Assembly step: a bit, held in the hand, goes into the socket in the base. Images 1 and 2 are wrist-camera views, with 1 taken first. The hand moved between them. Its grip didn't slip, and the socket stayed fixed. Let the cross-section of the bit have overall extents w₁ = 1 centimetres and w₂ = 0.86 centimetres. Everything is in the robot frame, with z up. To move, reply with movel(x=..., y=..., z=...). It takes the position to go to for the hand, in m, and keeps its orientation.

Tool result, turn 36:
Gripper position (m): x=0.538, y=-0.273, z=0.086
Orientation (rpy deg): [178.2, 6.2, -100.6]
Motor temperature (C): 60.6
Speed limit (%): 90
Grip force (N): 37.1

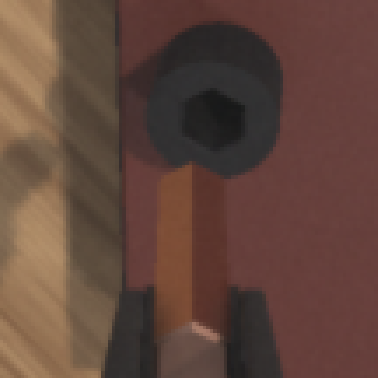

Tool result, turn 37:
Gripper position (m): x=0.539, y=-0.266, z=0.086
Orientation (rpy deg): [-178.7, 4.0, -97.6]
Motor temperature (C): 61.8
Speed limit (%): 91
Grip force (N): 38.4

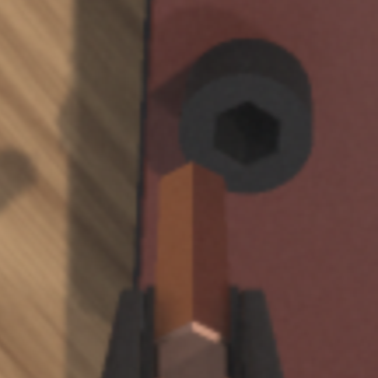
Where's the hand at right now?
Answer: x=0.539, y=-0.266, z=0.086
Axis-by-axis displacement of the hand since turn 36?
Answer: x=0.001, y=0.007, z=0.000
